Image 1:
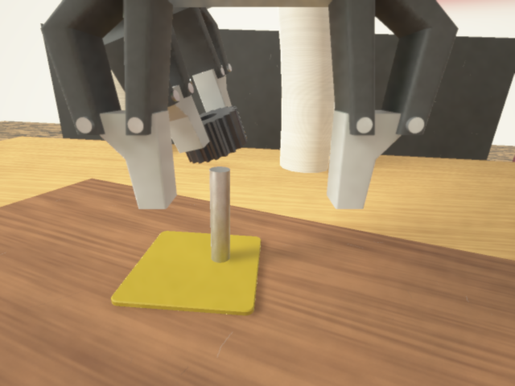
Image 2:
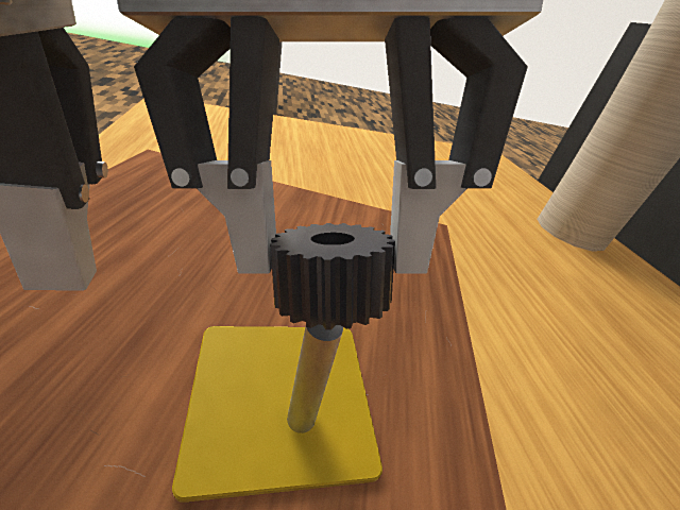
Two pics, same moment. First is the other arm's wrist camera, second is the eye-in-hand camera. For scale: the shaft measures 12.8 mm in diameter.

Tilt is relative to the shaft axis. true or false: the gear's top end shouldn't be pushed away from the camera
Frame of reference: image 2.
true

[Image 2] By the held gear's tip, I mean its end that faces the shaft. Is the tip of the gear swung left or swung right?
It's swung right.

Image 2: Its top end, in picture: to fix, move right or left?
right

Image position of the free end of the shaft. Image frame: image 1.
(219, 169)

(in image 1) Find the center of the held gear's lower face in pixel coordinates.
(218, 149)

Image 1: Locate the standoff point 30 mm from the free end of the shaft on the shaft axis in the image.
(219, 119)

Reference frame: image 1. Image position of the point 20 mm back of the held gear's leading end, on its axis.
(205, 117)

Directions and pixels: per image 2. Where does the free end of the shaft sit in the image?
(324, 325)

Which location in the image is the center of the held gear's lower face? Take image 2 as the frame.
(333, 298)

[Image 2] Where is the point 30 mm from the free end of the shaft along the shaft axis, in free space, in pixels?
(342, 256)

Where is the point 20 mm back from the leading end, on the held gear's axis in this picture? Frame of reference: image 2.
(332, 238)

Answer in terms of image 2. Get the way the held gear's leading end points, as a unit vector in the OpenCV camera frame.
[0.00, 0.94, 0.34]

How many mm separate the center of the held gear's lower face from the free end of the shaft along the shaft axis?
12.1 mm

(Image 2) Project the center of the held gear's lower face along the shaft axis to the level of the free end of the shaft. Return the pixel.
(326, 323)

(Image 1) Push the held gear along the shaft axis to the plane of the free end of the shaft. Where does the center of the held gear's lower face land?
(218, 168)

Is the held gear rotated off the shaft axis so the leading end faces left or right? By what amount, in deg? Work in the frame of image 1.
right, 19.9 degrees

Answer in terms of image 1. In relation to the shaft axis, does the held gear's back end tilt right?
no
